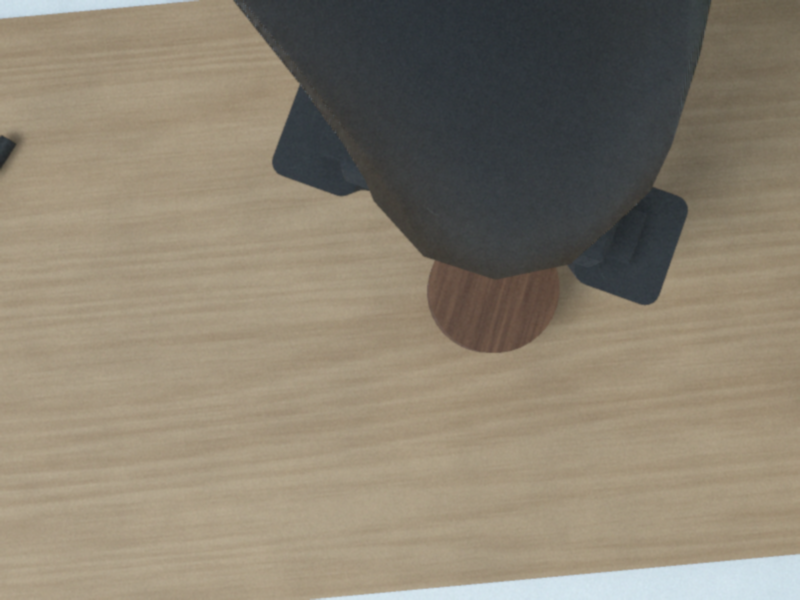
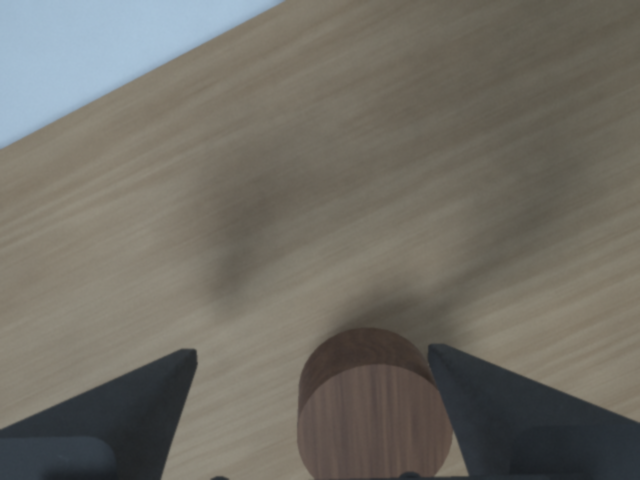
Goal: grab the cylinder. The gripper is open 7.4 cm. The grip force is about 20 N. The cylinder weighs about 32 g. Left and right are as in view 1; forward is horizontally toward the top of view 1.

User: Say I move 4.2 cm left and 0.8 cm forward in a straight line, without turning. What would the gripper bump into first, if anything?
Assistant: The cylinder
